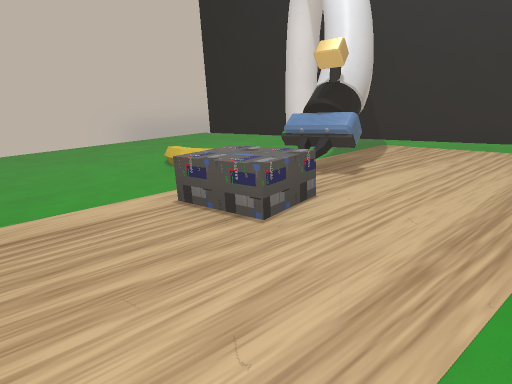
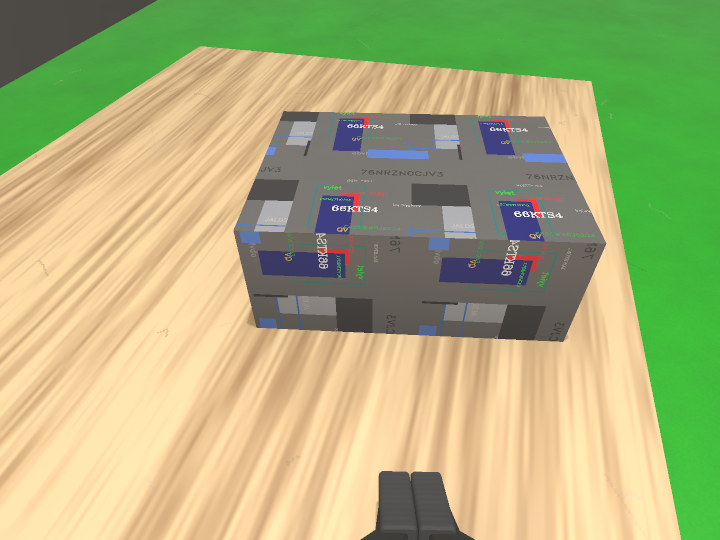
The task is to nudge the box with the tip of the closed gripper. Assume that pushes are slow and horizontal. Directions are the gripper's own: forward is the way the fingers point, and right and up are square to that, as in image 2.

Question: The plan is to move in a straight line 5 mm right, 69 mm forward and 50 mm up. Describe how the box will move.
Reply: It slides along with almost no turn.
